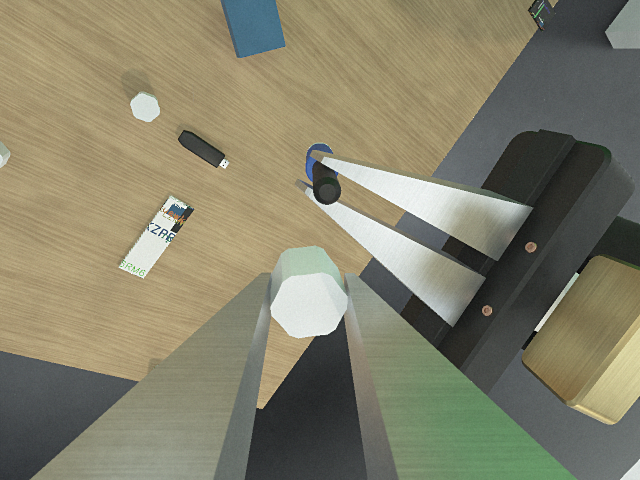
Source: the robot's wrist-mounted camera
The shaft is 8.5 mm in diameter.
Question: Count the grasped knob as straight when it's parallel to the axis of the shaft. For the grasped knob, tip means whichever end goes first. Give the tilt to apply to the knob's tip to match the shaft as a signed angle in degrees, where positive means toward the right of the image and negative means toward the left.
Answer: +5°
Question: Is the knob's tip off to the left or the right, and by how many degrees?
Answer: The left, 5°
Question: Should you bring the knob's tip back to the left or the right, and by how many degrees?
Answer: The right, 5°
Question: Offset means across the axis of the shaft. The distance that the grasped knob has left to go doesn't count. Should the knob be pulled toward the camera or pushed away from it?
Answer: pulled
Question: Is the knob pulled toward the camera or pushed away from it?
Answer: pushed
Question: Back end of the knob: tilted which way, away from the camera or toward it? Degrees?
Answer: Away from the camera, 4°
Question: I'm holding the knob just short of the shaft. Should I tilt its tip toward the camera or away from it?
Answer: Away from the camera.
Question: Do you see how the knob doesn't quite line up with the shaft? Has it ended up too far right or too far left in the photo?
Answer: It's ended up too far left.
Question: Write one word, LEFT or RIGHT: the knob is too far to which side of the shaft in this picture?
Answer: LEFT
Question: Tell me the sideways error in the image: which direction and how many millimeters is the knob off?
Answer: Left, 8 mm
